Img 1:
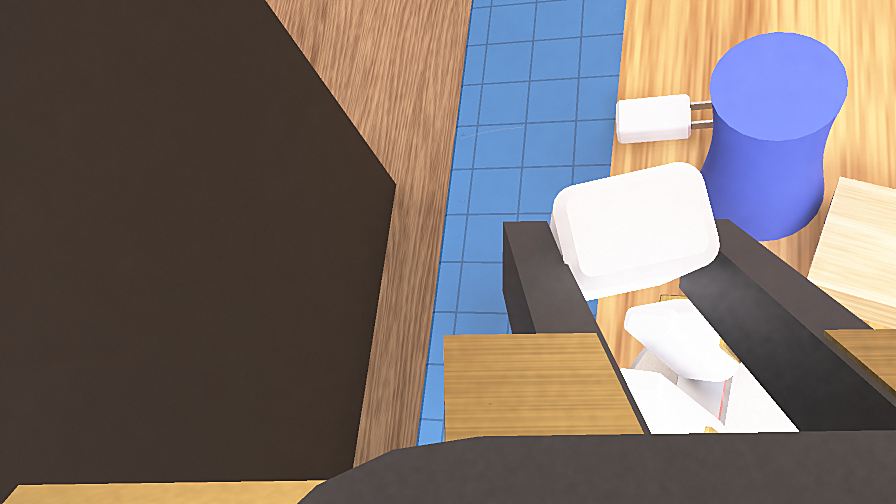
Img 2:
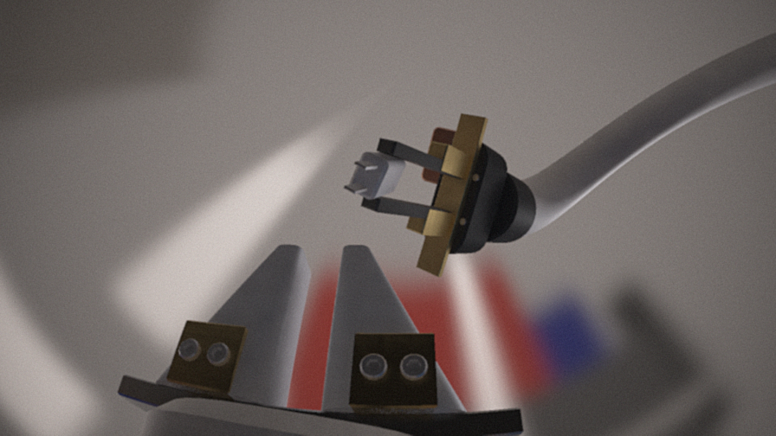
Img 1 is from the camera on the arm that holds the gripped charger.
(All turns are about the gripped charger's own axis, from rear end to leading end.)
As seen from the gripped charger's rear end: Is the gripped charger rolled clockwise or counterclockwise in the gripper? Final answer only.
Counterclockwise
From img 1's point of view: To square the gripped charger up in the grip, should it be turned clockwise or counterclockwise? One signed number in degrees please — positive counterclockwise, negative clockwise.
-11.1
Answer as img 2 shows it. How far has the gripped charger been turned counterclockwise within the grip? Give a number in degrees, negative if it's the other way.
-11.1
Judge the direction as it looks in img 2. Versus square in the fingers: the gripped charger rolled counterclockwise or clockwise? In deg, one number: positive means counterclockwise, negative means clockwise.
-11.1
